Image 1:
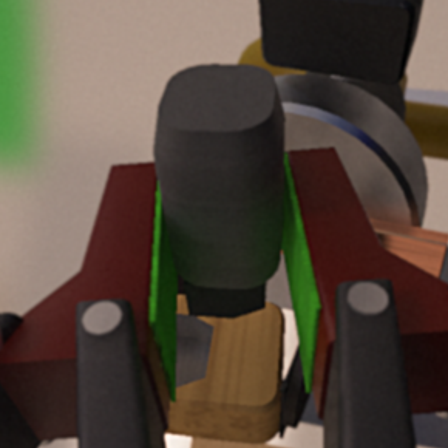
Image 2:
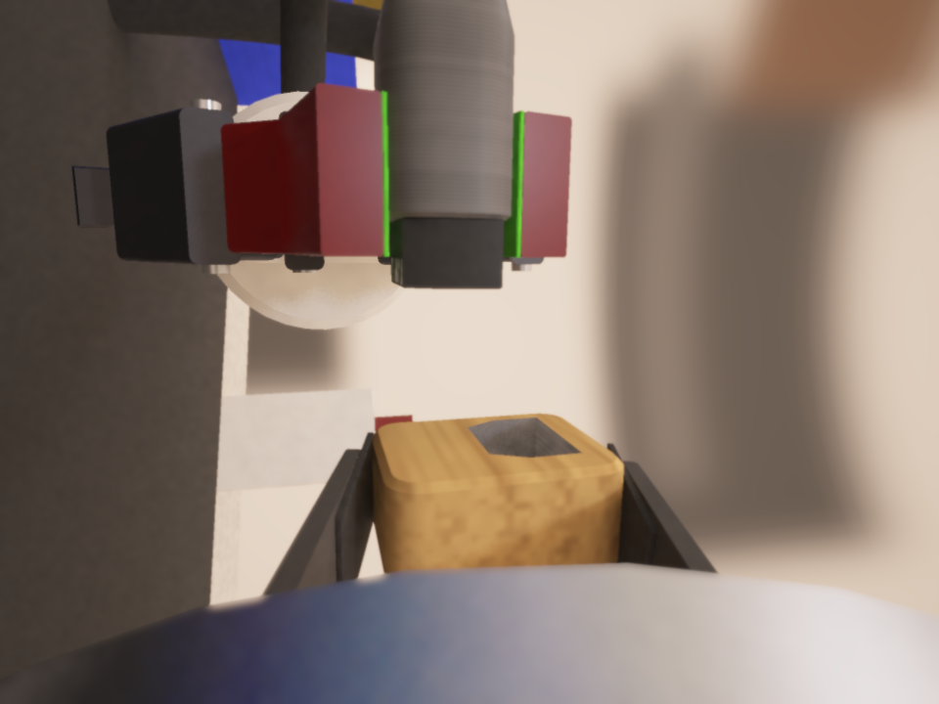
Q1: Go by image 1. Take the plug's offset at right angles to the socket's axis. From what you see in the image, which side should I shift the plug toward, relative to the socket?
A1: The left
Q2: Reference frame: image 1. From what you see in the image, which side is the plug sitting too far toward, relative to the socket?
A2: The right
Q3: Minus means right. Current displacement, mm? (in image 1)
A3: -12.9 mm
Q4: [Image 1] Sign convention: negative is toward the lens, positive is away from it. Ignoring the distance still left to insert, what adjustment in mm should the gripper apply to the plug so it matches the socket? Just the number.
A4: 3.3
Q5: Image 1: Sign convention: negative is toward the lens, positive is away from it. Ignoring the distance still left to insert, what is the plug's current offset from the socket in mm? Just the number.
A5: -3.3
